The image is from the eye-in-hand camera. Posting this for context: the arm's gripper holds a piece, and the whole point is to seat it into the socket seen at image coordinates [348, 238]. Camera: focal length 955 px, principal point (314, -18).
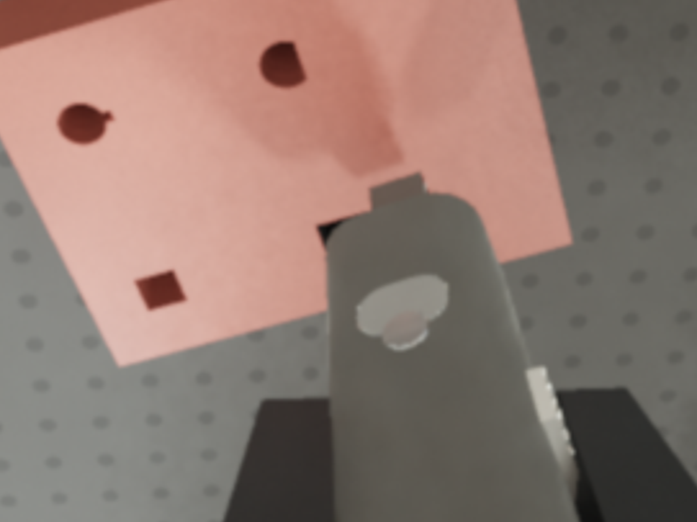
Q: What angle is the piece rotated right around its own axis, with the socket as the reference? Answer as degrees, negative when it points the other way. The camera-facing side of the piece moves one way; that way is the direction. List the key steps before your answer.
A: Across its tip, its midline runs from (377, 208) to (429, 191)
Matched to the socket, that would run from (376, 207) to (430, 193)
So it's rolled about 4° left
Final answer: -4

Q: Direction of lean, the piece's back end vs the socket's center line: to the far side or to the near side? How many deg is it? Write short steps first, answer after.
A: Tip at (403, 200)
30 mm back along its center line: (432, 371)
If it were straight, that would be at (444, 381)
The difference has a component of 11.5 px to the near side
At about 7.36 px/mm, that's 11.5 / 7.36 = 1.6 mm
Its back end leans asin(1.6 / 30) = 3° that way, so its tip points to the far side
Final answer: near side, 3°

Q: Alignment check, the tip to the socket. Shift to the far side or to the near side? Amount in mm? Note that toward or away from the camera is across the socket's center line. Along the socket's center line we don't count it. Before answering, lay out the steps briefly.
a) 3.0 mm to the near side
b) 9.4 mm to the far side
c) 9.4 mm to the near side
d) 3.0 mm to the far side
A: Tip at (403, 200), socket at (348, 238)
Gap along the axis ≈ 6.0 mm
Pushed straight in, it lands at (397, 173)
Its miss has a component of 56.1 px to the near side
Scale that way ≈ 5.94 px/mm
Offset = 56.1 / 5.94 = 9.4 mm
Final answer: b

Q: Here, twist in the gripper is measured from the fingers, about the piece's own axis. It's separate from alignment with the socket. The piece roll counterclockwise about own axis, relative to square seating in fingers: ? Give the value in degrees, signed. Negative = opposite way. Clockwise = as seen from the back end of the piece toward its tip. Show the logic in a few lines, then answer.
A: Across its tip, its midline runs from (377, 208) to (429, 191)
Square in the fingers, that would run from (375, 201) to (430, 199)
So it's rolled about 19° counterclockwise
Final answer: 19

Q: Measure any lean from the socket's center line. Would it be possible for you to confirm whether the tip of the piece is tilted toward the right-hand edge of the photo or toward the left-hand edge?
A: It is tilted toward the right-hand edge.

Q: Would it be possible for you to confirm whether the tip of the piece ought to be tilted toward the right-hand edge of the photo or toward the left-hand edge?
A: It ought to be tilted toward the left-hand edge.

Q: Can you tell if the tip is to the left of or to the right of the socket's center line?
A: right

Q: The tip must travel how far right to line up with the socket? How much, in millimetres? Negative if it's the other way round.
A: -8.2

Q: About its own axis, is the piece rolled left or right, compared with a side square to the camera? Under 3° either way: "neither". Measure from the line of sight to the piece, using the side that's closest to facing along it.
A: left

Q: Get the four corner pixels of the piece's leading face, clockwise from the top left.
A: (367, 186), (420, 169), (438, 213), (386, 230)

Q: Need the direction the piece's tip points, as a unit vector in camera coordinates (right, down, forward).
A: [-0.01, -0.36, 0.93]

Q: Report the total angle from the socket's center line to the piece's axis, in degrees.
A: 4°
